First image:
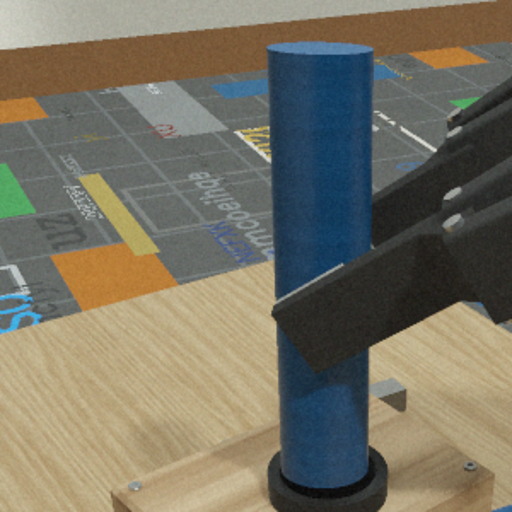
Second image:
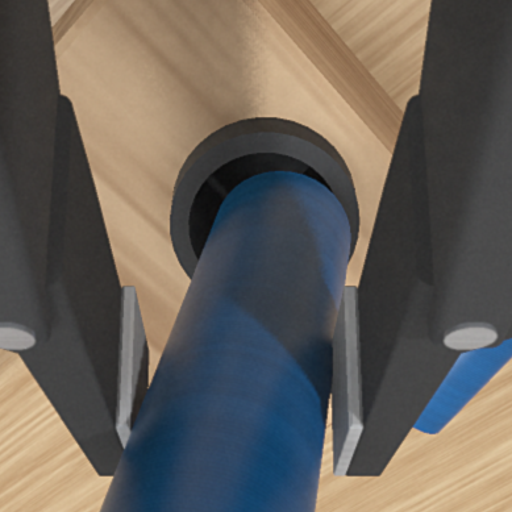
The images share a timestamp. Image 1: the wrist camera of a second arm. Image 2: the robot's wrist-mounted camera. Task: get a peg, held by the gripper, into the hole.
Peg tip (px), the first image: (324, 467)
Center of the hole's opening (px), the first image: (327, 469)
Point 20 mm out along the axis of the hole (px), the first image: (326, 411)
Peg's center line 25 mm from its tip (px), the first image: (323, 386)
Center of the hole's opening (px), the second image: (264, 228)
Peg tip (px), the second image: (282, 238)
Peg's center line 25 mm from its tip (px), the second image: (264, 306)
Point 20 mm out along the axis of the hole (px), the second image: (266, 279)
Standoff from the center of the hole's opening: 3.2 mm
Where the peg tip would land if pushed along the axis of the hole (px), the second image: (281, 230)
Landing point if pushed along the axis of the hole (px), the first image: (324, 476)

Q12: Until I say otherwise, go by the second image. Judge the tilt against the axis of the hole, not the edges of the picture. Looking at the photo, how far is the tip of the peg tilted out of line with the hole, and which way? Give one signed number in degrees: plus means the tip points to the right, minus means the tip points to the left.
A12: 8°

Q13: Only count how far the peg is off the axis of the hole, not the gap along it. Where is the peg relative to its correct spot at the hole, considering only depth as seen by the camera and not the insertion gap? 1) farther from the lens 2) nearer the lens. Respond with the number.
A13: 1

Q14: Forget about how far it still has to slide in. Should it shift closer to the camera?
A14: Yes

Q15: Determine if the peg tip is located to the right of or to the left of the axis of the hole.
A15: Right

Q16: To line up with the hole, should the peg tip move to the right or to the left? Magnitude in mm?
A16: 3.1 mm left

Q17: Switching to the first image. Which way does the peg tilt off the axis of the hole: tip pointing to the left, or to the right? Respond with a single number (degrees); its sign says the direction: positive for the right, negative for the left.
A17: 0

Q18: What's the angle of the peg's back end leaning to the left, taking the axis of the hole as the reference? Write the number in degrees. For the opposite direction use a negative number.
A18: 0

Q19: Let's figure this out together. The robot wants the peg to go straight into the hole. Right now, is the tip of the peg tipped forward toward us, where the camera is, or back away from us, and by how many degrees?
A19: Forward toward us, 8 degrees.

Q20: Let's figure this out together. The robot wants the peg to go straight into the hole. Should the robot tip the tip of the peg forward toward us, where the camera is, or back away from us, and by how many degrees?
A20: Back away from us, 8 degrees.
